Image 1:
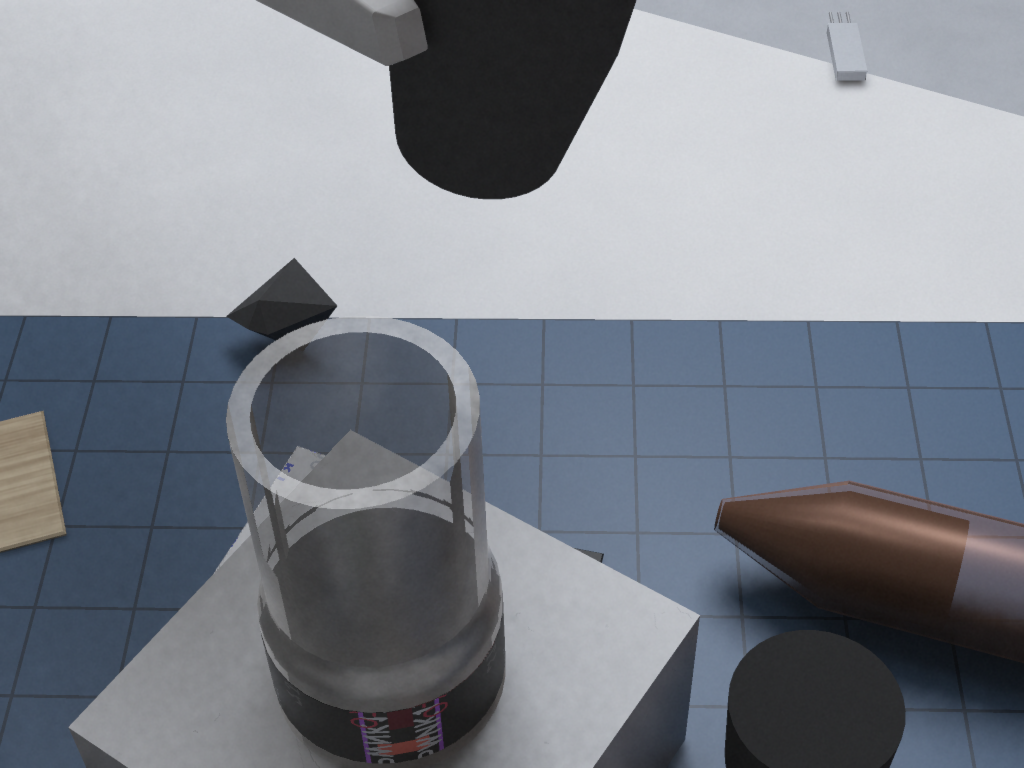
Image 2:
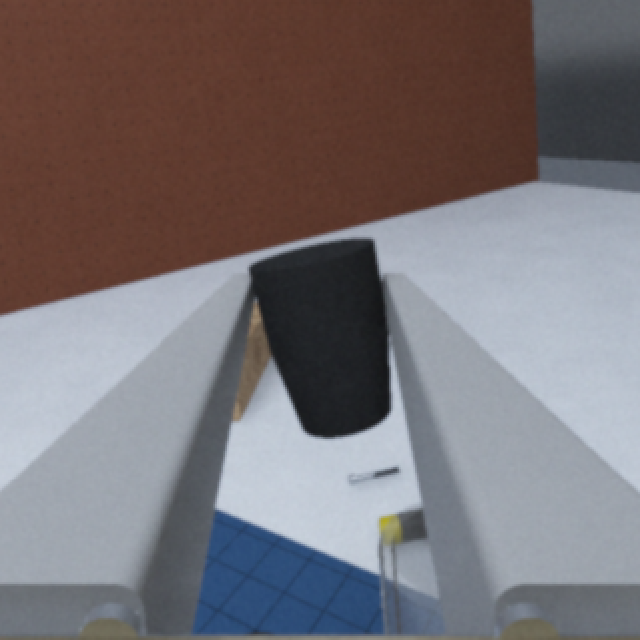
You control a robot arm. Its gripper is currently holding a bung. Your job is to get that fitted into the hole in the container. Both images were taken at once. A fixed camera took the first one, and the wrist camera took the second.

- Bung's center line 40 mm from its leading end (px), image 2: [311, 255]
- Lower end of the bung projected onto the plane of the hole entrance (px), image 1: [488, 340]
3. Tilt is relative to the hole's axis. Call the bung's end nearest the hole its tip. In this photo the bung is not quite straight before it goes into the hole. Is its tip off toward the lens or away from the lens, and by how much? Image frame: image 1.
Away from the lens, 4°
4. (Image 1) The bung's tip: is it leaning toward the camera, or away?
away
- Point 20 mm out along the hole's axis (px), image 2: [446, 477]
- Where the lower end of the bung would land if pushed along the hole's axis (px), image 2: [358, 560]
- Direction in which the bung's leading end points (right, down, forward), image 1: [-0.16, 0.61, 0.77]
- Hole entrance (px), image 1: [353, 407]
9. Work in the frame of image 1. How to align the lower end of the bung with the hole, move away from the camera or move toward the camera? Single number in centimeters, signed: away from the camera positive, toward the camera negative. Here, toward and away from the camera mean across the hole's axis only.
-1.09
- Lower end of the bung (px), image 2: [346, 415]
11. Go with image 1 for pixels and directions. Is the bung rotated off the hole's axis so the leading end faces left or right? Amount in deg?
Left, 10°
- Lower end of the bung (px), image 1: [479, 138]
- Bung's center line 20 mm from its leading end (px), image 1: [503, 21]
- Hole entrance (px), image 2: [450, 549]
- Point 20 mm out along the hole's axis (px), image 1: [339, 313]
